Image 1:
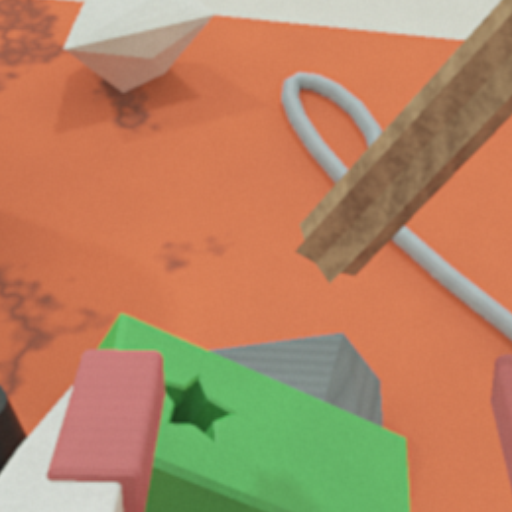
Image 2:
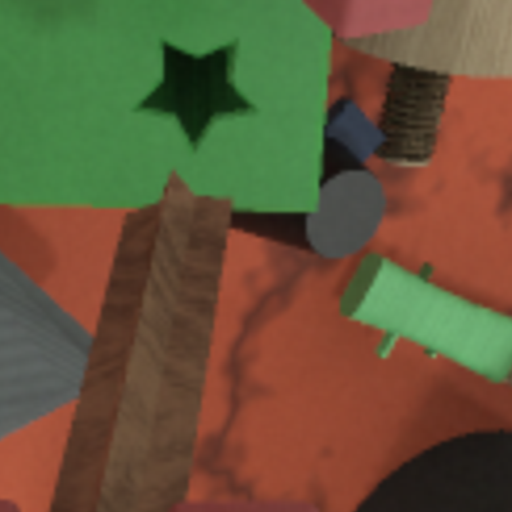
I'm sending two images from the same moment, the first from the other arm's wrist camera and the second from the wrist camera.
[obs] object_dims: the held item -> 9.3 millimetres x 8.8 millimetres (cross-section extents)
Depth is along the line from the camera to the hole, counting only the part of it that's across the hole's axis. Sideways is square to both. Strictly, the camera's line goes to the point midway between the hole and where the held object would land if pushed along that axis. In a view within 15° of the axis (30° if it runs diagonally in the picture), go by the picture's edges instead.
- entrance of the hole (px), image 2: (195,90)
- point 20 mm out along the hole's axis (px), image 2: (198,167)
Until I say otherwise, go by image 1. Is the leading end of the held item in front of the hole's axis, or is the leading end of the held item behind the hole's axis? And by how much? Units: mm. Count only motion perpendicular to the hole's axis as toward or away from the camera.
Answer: 1 mm behind
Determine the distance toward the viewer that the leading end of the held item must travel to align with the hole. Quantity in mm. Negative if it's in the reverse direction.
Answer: +1
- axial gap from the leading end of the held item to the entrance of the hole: 30 mm
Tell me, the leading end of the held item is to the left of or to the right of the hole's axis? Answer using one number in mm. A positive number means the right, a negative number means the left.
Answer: +1
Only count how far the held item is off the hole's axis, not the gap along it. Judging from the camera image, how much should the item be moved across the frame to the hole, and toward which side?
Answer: 1 mm toward the left
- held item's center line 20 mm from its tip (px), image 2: (162,320)
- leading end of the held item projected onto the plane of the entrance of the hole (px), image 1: (206,405)
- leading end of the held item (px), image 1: (323,255)
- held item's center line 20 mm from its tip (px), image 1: (430,141)
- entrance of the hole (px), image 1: (196,406)
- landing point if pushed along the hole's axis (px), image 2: (179,100)
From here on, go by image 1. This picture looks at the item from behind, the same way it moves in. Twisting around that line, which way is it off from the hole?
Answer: Clockwise.
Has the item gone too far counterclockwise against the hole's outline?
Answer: No
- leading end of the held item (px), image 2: (182,222)
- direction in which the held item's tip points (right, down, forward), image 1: [-0.57, 0.56, 0.60]
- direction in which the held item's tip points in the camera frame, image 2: [0.14, -0.52, 0.84]
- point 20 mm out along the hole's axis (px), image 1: (270,310)
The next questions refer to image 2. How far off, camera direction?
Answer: 1 mm too far from the camera.
